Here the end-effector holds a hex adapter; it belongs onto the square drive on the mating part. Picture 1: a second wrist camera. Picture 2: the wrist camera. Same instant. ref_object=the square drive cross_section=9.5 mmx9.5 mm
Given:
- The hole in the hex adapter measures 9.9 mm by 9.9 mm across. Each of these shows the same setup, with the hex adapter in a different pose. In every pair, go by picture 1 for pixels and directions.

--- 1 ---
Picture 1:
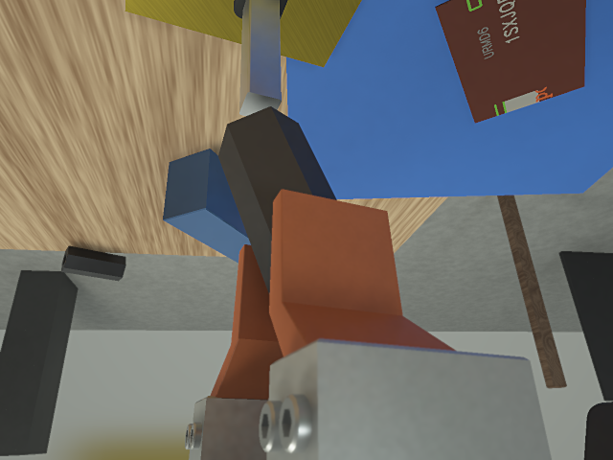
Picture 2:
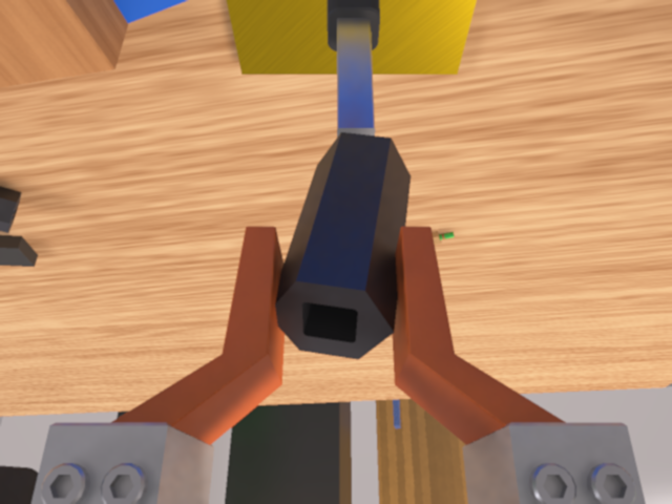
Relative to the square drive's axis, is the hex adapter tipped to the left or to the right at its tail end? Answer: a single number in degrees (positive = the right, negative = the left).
19
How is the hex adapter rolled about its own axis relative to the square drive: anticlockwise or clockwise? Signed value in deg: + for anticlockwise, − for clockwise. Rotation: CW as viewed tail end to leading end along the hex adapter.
0
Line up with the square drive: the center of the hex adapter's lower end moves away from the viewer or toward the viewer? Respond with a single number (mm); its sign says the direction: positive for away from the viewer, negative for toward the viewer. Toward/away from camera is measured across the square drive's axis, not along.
-1.8
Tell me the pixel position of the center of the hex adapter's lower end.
(258, 138)
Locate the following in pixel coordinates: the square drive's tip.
(260, 107)

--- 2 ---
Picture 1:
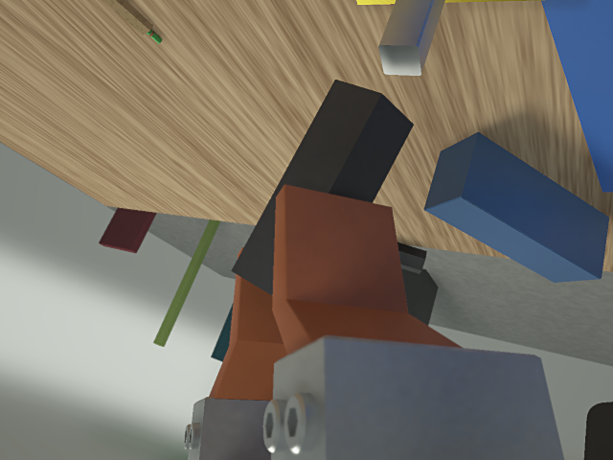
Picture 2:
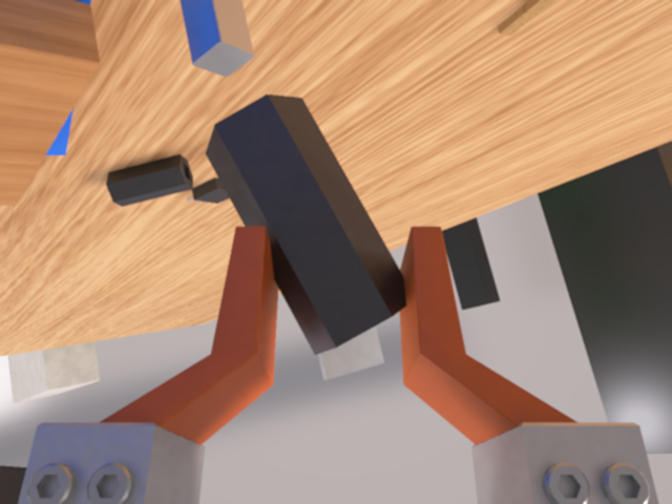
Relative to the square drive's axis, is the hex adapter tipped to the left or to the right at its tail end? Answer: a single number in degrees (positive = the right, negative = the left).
-8
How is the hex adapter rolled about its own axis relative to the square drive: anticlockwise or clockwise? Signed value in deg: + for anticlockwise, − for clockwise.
-31
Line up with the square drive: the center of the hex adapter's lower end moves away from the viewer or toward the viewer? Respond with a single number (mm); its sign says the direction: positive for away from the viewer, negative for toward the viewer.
-2.2
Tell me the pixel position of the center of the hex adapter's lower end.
(369, 109)
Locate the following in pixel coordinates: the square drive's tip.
(400, 60)

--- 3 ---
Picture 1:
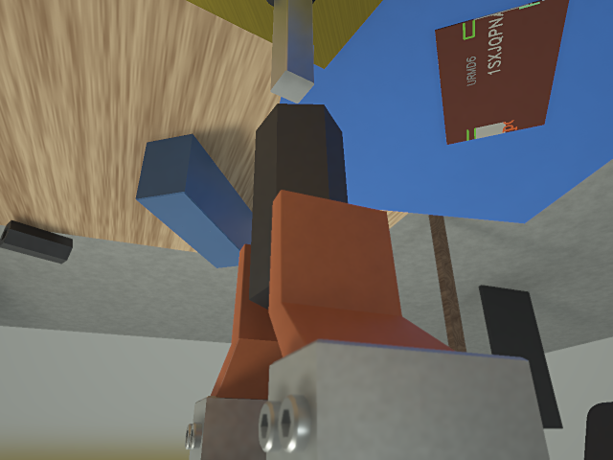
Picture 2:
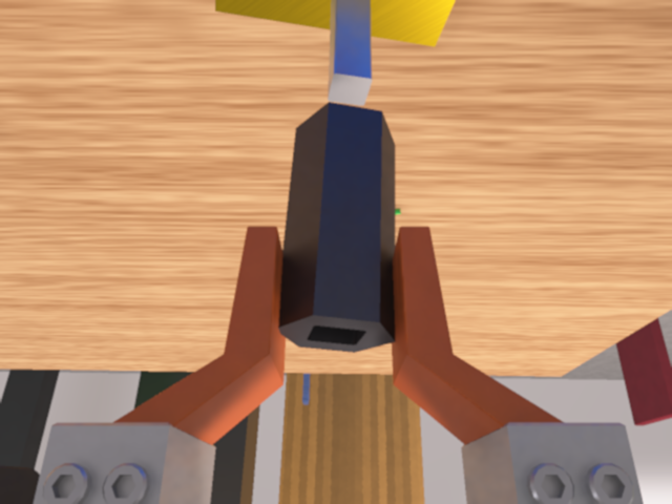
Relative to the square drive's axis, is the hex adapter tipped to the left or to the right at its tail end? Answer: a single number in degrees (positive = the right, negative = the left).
1
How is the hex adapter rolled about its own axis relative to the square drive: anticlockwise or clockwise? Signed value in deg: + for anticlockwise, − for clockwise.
-1
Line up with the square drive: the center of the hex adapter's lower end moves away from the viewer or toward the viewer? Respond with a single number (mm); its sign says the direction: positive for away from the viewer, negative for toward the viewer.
0.0
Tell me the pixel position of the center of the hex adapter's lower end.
(299, 130)
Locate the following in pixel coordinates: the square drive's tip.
(292, 87)

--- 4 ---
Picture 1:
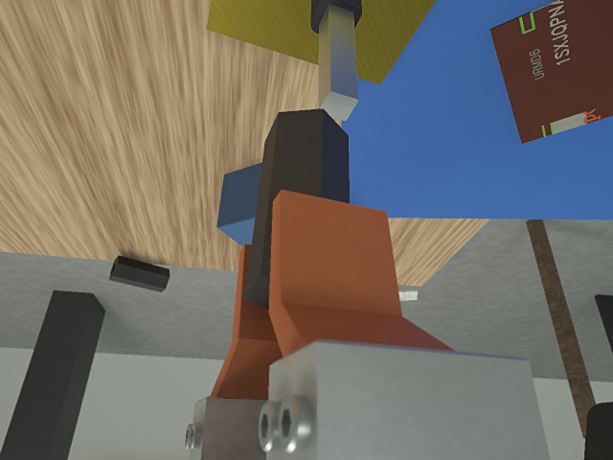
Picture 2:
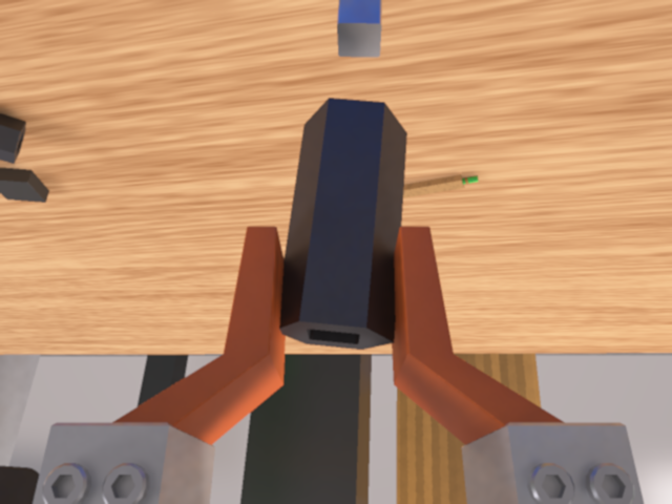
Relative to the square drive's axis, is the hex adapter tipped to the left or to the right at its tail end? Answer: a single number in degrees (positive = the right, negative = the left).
-1
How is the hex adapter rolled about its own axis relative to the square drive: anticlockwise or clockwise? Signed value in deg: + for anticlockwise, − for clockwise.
-2
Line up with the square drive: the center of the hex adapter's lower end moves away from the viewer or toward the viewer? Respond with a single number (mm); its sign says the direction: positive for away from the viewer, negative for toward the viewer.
3.9
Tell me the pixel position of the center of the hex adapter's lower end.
(306, 137)
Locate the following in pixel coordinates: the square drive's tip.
(338, 106)

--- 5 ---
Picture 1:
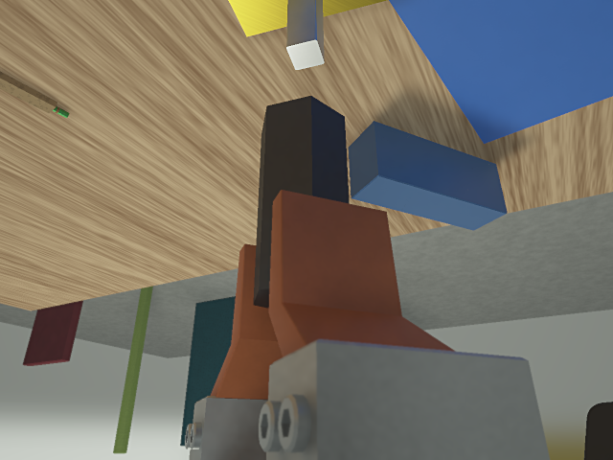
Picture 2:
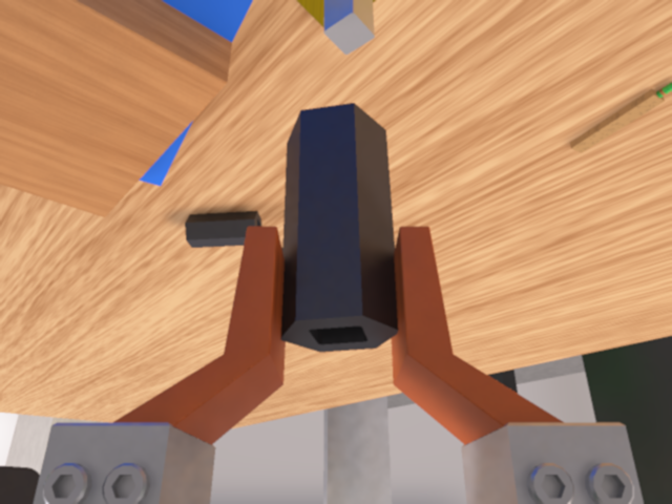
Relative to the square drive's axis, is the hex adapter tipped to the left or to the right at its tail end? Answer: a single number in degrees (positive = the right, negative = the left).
0
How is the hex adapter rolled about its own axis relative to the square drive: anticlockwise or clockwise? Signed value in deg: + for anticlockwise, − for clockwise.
-28
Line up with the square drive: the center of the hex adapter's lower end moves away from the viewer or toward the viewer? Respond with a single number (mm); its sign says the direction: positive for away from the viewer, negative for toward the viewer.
4.2
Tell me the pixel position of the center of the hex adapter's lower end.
(301, 124)
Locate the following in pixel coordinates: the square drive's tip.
(305, 55)
